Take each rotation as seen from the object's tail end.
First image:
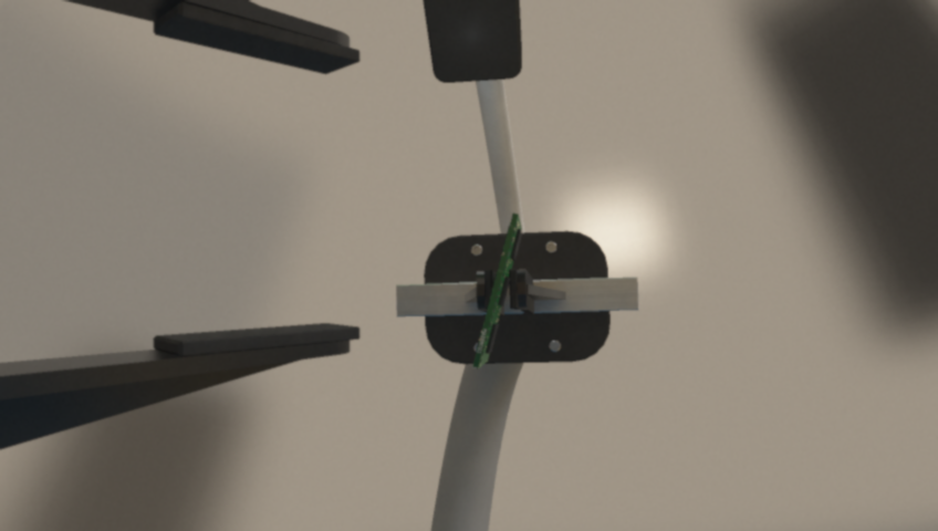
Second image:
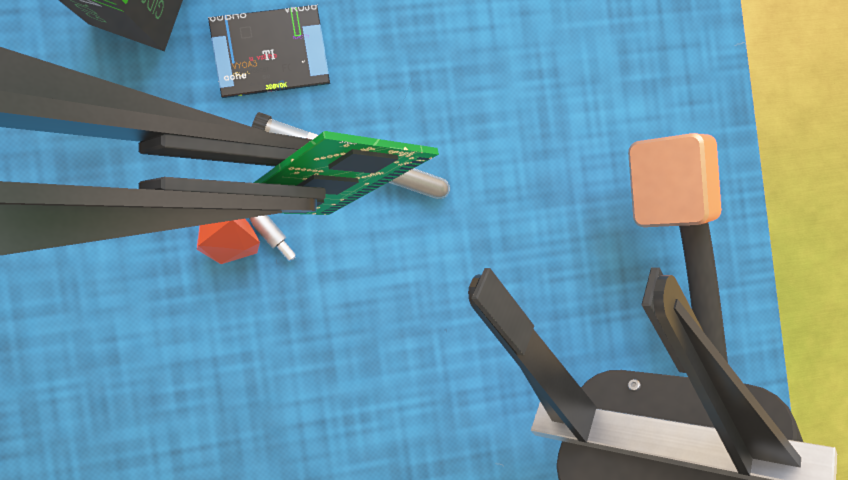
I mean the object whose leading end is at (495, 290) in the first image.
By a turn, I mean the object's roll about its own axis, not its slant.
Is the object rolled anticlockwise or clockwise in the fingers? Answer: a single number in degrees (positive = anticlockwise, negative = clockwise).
16
